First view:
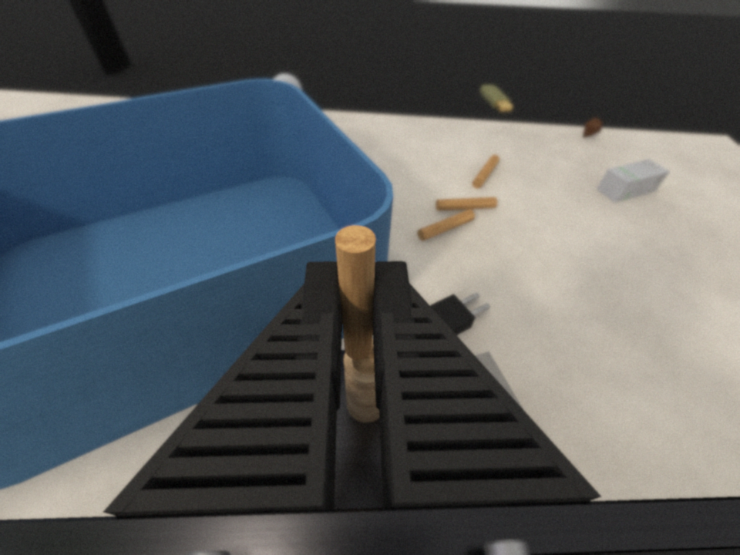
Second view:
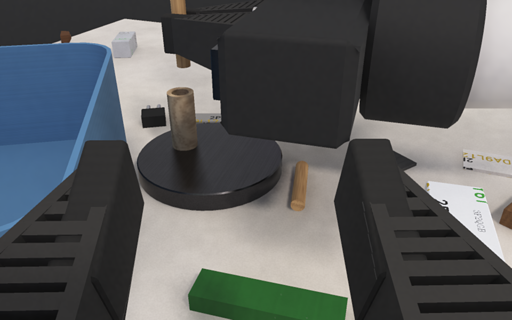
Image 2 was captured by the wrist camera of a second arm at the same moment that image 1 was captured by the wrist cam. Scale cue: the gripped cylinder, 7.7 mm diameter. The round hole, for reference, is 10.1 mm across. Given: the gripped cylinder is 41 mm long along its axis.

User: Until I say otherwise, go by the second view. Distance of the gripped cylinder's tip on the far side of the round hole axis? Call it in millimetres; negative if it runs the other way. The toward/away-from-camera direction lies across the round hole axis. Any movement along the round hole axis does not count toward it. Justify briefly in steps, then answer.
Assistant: The second view: tip at (183, 65), round hole at (180, 91)
The first view: tip at (358, 347), round hole at (368, 359)
Let g be the gap along the axis, d the offset away from the second view's camera, and s the offset to the right in the second view
s ≈ 3.4 mm
In the second view it looks 14.2 mm out along the axis: 0.93 g + 0.36 d = 14.2
In the first view it looks -2.8 mm across the axis (right is positive): 0.87 d + 0.5 s = -2.8
Solving: g = 17.3 mm, d = -5.2 mm
Final answer: -5.2
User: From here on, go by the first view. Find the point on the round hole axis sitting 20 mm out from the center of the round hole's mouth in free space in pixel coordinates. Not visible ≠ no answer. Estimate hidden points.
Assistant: (369, 325)
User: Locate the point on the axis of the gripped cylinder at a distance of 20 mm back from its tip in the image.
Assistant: (357, 303)
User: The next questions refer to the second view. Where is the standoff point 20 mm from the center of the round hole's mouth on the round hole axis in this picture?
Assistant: (177, 58)
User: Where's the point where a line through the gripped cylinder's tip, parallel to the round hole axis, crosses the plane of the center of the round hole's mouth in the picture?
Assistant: (186, 94)
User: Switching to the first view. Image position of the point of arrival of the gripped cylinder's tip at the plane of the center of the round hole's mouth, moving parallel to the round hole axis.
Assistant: (358, 375)
